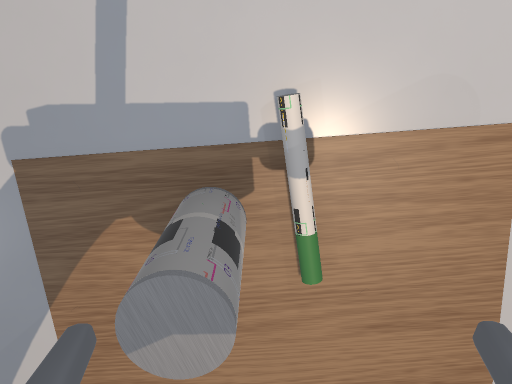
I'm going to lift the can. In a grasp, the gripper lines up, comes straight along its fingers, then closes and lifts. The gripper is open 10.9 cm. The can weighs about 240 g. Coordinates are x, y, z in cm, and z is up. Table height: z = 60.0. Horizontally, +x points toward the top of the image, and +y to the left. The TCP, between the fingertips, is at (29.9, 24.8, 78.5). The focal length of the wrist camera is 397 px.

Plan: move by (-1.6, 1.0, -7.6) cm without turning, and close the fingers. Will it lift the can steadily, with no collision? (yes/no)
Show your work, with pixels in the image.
Open fingertips: (140, 261) and (367, 260)
Their height above the table: 10.9 cm
Way in: a finger hits the can at (118, 311).
Answer: no
